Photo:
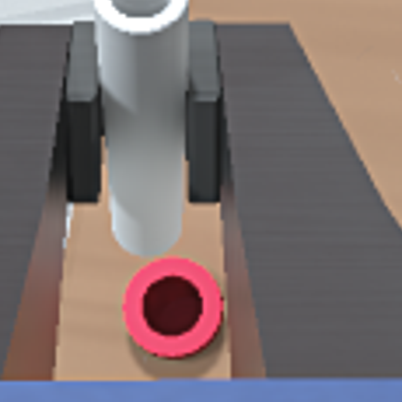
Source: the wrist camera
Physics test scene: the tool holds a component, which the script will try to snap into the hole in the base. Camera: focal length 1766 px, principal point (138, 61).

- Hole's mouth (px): (172, 306)
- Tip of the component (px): (147, 223)
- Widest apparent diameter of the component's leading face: 70 px
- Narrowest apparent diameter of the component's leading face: 66 px
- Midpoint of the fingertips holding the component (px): (144, 70)
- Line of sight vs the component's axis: 19 deg
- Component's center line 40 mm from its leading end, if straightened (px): (63, 95)
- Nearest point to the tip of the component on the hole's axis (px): (126, 244)
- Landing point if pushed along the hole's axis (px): (189, 287)
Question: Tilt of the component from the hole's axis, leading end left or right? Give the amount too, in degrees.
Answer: Left, 8 deg
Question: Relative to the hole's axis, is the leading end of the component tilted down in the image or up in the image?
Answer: Down
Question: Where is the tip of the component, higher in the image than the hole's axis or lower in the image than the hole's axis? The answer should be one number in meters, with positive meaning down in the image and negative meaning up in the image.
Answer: -0.002
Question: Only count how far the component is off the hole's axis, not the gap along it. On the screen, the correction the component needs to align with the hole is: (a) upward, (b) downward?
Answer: (b) downward
